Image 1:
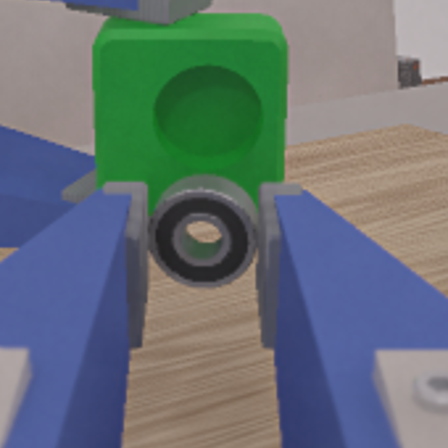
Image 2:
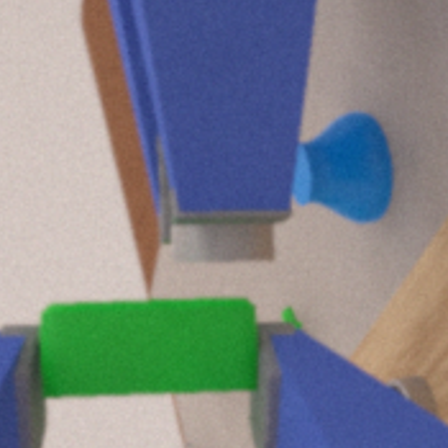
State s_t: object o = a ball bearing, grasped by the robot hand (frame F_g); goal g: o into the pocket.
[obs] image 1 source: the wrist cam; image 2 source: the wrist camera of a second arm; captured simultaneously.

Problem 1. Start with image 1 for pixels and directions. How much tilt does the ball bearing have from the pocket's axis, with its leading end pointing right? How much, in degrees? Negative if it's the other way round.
+7
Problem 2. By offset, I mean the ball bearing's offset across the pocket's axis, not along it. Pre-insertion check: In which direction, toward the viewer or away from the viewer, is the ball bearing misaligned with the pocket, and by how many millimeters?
Away from the viewer, 17.9 mm
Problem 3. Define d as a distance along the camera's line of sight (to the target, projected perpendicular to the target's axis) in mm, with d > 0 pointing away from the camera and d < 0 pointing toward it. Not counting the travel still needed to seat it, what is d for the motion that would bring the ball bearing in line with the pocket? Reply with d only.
-17.9
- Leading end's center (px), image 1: (206, 224)
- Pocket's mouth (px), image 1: (207, 118)
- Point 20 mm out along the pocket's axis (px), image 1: (208, 155)
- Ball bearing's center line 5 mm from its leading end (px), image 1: (203, 235)
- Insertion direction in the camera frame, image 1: [-0.01, -0.45, 0.90]
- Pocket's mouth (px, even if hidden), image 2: (131, 307)
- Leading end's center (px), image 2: (223, 261)
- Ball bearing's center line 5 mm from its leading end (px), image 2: (222, 235)
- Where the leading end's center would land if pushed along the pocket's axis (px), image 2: (225, 304)
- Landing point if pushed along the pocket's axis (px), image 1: (206, 206)
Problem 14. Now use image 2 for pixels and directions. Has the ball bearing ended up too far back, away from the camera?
Yes
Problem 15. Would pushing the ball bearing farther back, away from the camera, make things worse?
Yes
